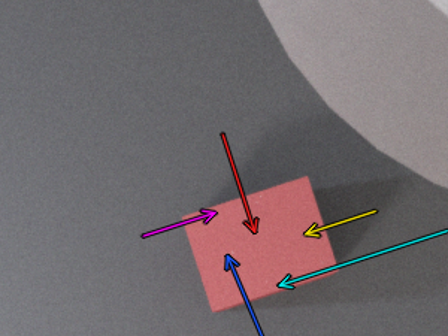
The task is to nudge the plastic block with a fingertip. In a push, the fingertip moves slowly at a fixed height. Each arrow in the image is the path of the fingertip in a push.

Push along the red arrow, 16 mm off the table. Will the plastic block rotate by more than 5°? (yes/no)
no
